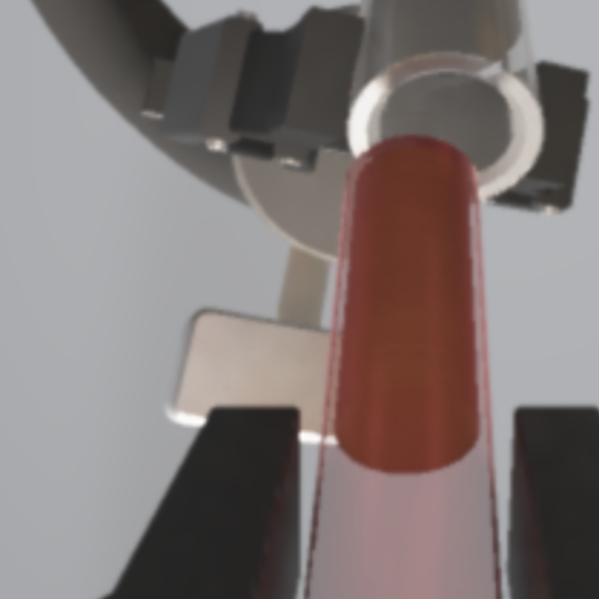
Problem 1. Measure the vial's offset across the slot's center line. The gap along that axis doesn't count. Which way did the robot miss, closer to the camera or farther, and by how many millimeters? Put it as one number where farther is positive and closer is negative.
-3 mm

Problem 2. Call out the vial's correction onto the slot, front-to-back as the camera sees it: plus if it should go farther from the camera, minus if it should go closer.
+3 mm

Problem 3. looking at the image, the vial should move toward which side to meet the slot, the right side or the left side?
the right side

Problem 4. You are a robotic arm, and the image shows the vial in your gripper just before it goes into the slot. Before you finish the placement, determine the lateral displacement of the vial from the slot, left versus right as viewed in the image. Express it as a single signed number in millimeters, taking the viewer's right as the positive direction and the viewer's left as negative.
-5 mm

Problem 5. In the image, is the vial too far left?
Yes
